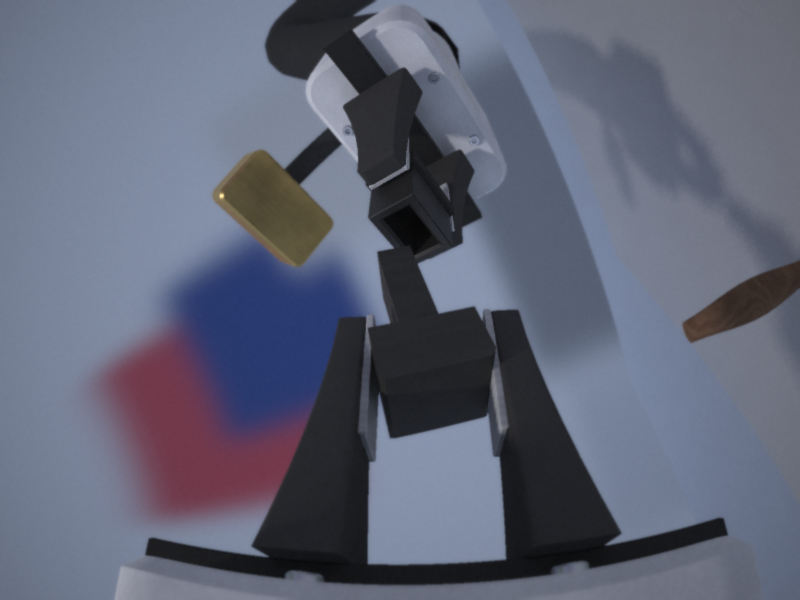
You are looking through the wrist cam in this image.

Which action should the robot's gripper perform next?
Swing the held rectangular peg's rear end 12.6° left and 6.6° farther from the camera, pivoting on its tip. Twist it 29.8° counterclockwise, as seen from its rear end. Shift the held rectangular peg 4.6 mm right and 3.9 mm closer to the camera. Then push it straight in.
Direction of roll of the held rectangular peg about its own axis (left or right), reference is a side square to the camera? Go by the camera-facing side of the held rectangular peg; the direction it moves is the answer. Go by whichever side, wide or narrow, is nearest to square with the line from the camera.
right
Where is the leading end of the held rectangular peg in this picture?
(395, 272)
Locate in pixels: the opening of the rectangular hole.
(411, 233)
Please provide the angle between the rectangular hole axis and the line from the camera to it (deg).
37.0°
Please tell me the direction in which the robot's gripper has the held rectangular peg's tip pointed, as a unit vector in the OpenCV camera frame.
[-0.21, -0.62, 0.76]
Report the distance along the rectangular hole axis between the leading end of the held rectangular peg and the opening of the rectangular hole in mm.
13.1 mm
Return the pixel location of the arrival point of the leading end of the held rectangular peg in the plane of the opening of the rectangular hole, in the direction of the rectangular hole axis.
(396, 243)
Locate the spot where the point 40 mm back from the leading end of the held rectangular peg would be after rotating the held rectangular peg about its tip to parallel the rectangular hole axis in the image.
(392, 392)
